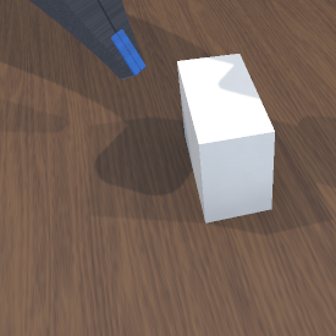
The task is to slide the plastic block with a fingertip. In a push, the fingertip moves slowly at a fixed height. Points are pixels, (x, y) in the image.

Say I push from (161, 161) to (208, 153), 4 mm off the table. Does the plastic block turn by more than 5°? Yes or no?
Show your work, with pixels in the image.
In the image, it goes mostly right.
The center of mass is at (223, 134). Projected to the push's height, it's at (224, 164).
The push's line passes above the center of mass.
Pushing right, above the center of mass, turns it clockwise.
Answer: Yes
